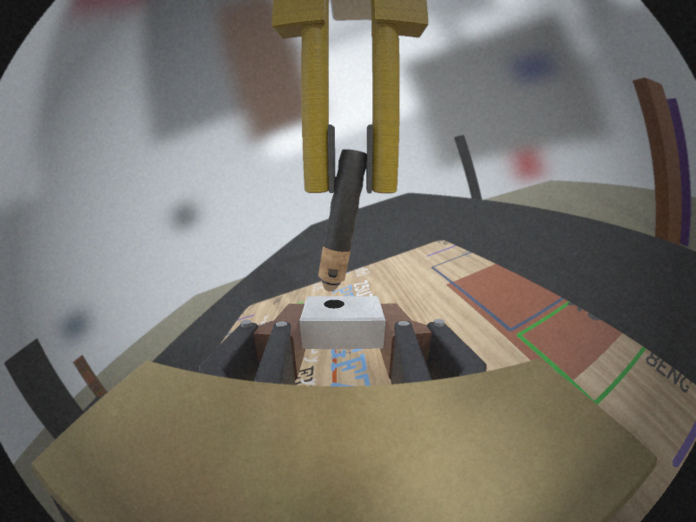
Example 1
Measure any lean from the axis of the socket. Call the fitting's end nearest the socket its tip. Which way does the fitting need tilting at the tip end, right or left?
Right
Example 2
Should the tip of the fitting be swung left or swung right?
It should be swung right.
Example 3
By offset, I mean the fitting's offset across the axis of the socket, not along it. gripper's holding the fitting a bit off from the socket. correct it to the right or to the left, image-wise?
to the right
